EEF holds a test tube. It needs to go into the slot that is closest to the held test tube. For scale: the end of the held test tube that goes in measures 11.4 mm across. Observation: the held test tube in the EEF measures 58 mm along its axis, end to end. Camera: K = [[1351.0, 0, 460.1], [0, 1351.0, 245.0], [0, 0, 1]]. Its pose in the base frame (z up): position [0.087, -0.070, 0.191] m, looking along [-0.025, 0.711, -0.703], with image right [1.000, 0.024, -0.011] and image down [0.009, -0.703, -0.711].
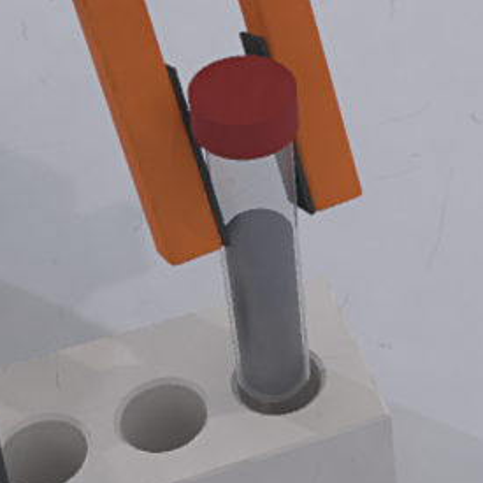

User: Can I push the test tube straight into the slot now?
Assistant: No. Tilt the test tube's upper end 2° left and 2° away from the camera, pivoting on its lower end. Then push it straight in.
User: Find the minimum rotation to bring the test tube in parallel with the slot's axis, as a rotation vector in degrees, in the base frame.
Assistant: [-2, -2, 0]
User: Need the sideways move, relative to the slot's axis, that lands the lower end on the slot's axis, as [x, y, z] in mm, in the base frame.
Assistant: [0.6, 0.1, 0.0]
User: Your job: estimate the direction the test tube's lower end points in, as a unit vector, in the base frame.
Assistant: [-0.04, 0.03, -1.00]
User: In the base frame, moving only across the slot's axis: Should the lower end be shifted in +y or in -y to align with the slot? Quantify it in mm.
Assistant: 0 mm
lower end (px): [274, 375]
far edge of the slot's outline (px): [273, 347]
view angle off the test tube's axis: 38°
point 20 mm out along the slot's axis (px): [264, 290]
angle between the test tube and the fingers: 29°
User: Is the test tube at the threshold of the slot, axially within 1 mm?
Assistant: yes
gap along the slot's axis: 1 mm
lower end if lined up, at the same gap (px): [278, 375]
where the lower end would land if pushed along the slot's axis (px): [274, 379]
